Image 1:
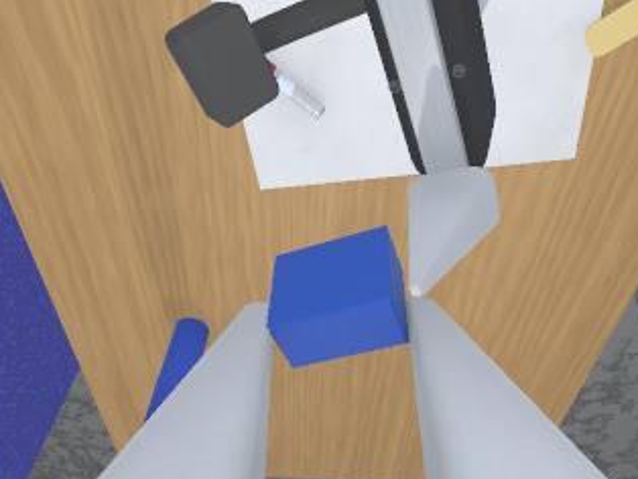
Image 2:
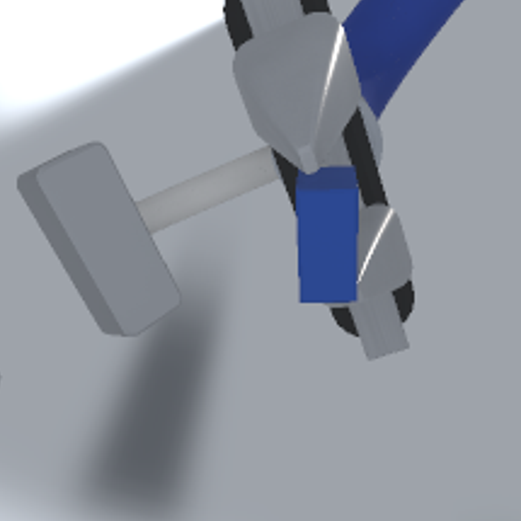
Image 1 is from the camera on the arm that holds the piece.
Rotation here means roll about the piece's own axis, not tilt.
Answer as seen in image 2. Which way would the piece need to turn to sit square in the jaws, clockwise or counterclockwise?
Counterclockwise
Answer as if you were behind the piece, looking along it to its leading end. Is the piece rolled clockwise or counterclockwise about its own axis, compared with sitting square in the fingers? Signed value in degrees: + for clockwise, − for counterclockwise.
-18.3
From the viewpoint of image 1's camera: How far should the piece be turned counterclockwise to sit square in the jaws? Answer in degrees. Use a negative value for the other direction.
-18.3
